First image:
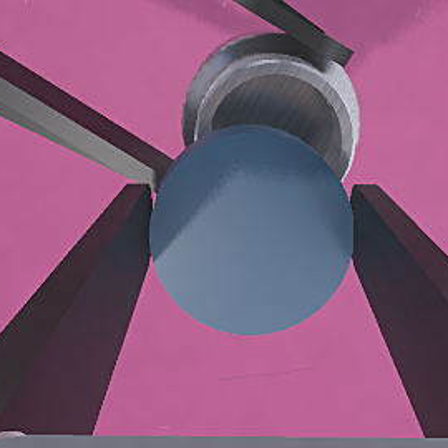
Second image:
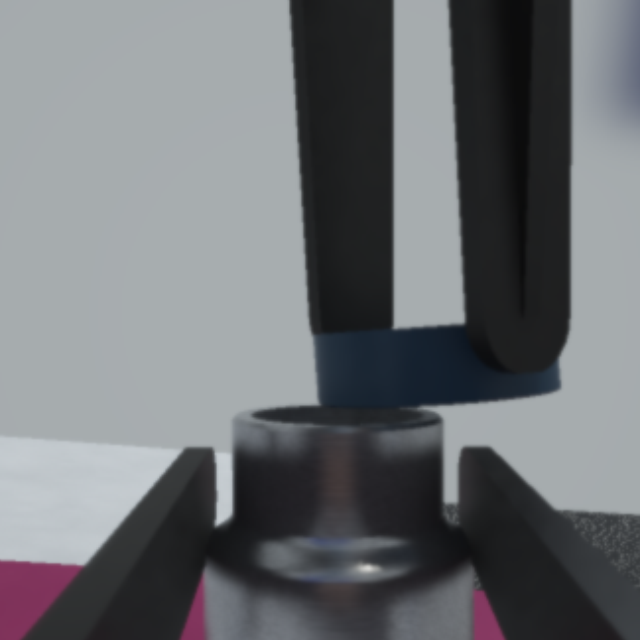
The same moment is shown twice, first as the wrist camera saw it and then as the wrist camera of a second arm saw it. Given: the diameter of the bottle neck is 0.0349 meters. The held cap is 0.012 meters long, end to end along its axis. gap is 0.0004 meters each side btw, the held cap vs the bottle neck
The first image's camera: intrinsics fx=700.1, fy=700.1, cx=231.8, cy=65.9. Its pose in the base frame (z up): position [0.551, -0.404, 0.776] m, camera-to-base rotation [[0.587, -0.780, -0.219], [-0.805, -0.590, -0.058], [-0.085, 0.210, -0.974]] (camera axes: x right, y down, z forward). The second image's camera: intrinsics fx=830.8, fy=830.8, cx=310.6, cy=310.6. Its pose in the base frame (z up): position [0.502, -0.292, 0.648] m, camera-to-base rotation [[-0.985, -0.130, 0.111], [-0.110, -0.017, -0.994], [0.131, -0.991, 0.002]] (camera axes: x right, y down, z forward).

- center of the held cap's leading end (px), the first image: (248, 218)
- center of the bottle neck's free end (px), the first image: (275, 140)
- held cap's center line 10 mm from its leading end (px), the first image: (251, 232)
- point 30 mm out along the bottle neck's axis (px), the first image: (283, 175)
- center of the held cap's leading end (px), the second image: (437, 395)
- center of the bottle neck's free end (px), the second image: (337, 414)
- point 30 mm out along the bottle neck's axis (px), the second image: (336, 233)
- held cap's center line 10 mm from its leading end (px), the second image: (432, 336)
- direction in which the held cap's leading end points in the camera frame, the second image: [0.07, 1.00, -0.03]
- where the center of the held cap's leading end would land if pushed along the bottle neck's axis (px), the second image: (437, 411)
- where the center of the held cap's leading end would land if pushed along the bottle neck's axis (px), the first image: (248, 214)
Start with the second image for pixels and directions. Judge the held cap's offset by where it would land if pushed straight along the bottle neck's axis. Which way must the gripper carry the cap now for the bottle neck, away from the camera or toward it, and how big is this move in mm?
Toward the camera, 4.9 mm.
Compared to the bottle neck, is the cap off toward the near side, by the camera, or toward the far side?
Toward the far side, 4.9 mm.
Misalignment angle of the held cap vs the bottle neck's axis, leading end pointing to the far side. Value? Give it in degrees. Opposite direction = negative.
-1
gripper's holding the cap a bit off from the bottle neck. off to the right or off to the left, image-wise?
to the right
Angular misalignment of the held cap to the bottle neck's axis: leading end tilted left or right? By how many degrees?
right, 4 deg
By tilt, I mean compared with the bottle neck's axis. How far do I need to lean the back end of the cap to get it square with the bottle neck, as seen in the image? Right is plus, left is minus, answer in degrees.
4°
